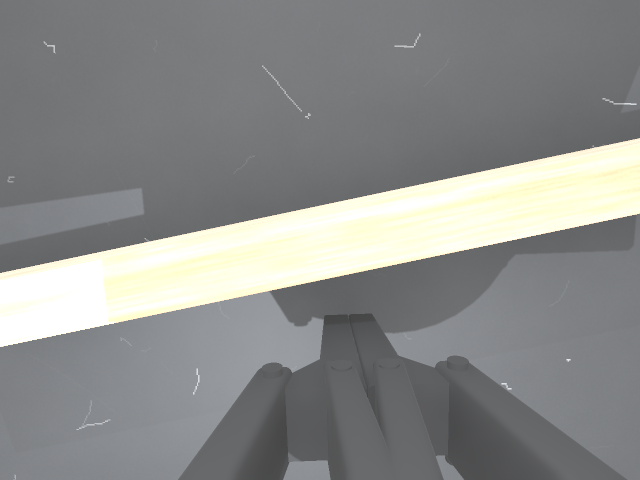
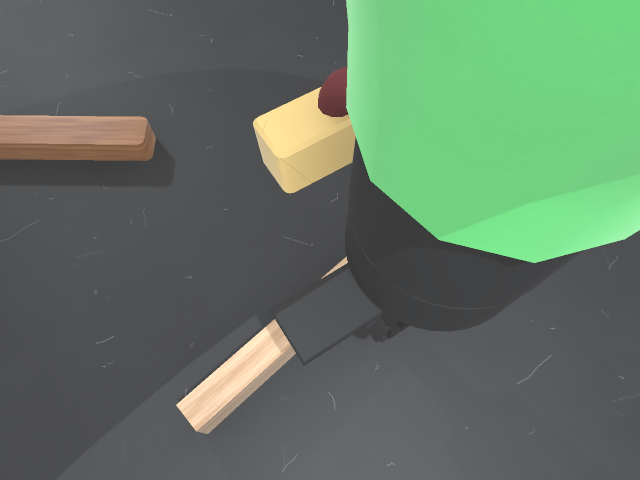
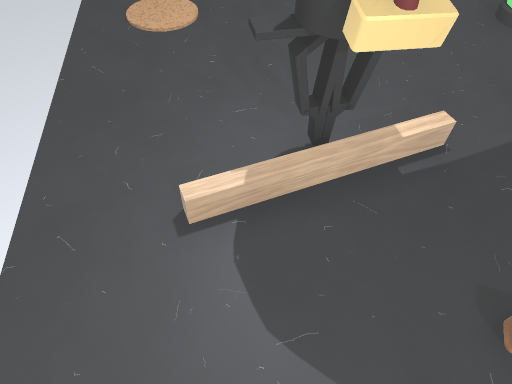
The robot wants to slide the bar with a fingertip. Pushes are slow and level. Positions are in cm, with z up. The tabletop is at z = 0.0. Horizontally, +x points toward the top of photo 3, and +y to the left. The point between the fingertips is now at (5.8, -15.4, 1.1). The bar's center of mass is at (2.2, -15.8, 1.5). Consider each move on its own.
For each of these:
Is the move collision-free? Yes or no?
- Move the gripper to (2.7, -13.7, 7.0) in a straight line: Yes
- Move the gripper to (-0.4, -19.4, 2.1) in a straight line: No
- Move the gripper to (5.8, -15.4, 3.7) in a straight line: Yes
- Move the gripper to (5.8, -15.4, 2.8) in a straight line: Yes
